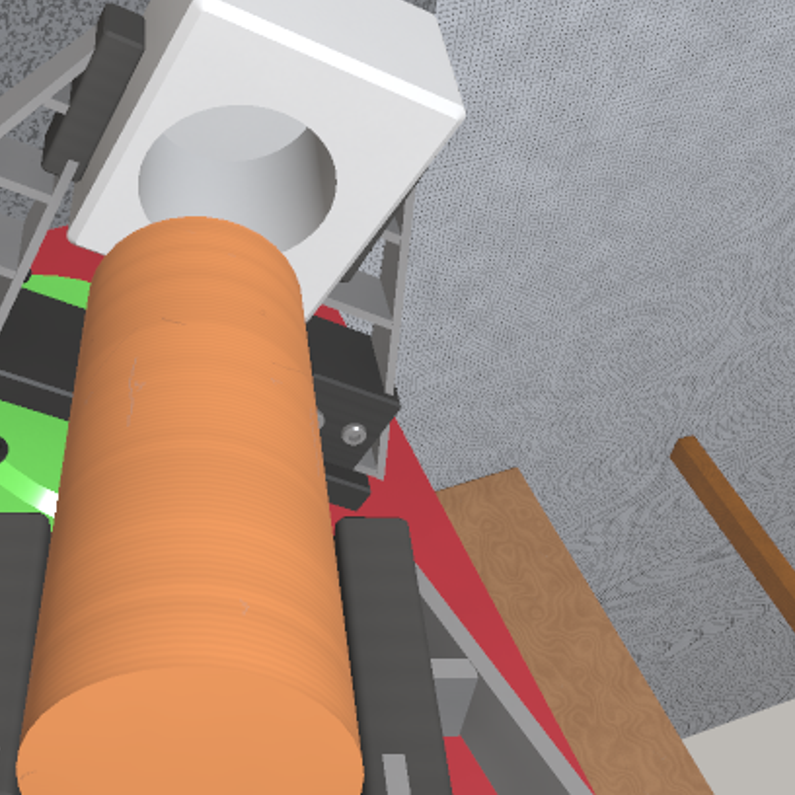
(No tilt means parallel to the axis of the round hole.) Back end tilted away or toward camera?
toward

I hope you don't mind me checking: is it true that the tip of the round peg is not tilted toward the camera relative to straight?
Yes

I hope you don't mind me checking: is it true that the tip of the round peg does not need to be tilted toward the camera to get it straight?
No

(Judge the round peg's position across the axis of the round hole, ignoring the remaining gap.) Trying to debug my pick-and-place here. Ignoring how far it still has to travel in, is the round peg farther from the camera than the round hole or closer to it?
Closer

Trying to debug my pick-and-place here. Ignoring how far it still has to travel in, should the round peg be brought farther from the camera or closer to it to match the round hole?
Farther

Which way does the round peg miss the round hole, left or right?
left

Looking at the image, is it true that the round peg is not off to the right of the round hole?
Yes

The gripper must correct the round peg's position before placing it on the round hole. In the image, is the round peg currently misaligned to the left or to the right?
To the left
